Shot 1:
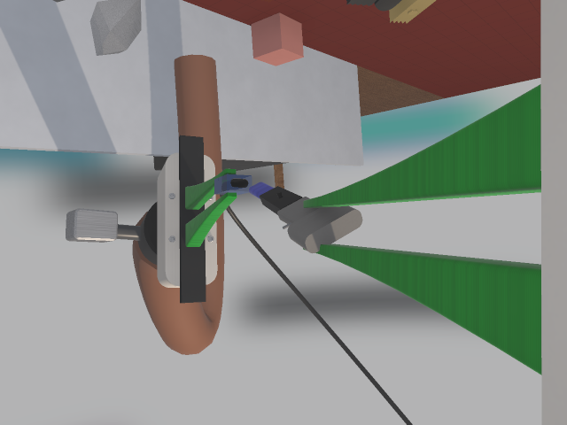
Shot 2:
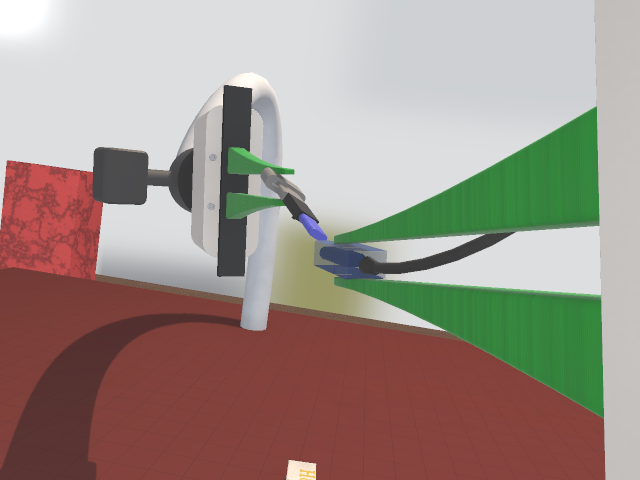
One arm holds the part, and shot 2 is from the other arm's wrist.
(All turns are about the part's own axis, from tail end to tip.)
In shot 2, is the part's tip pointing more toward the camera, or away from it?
toward
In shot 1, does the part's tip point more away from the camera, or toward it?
away
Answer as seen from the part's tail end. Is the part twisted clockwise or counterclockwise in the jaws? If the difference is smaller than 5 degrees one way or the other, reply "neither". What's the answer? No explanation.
counterclockwise
